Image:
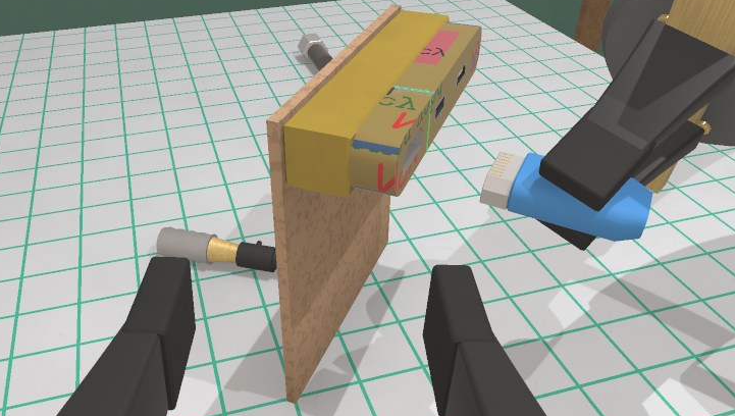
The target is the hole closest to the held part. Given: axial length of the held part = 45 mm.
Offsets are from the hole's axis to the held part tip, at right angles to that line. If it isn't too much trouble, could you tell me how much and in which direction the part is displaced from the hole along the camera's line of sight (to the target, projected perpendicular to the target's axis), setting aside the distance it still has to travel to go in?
6 mm toward the camera

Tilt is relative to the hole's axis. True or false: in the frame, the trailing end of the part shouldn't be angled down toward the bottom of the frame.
True

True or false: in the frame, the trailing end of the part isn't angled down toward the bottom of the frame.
False

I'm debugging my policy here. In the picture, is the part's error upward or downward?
Downward

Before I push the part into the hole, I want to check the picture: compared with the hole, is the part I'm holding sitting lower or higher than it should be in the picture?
lower

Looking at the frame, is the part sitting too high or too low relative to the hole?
Too low

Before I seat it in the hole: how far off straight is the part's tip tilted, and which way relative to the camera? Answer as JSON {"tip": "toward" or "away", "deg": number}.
{"tip": "away", "deg": 2}

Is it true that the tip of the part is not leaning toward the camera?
Yes

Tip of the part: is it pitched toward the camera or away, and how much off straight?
Away, 2°
